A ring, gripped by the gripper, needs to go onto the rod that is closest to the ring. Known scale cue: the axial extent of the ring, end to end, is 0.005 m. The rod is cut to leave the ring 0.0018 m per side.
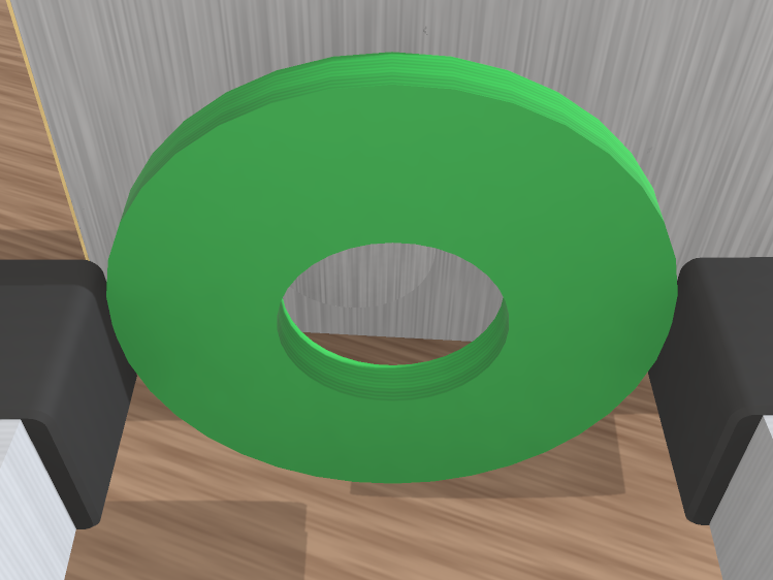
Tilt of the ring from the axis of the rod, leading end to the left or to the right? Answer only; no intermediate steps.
left
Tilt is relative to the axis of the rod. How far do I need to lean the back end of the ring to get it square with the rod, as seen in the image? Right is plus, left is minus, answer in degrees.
-3°
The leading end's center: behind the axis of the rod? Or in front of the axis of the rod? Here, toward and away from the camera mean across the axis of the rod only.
in front
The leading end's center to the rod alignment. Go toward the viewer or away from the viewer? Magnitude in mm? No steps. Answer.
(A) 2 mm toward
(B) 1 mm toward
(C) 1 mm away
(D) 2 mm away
C
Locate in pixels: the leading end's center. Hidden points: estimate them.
[393, 292]
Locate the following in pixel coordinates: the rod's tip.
[348, 247]
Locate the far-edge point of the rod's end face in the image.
[344, 307]
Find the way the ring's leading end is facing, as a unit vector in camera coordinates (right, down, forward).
[-0.01, -0.73, 0.69]
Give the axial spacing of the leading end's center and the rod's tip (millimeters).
7 mm
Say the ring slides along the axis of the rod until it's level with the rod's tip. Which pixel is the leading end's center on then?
[396, 245]
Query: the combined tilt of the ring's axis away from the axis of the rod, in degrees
3°
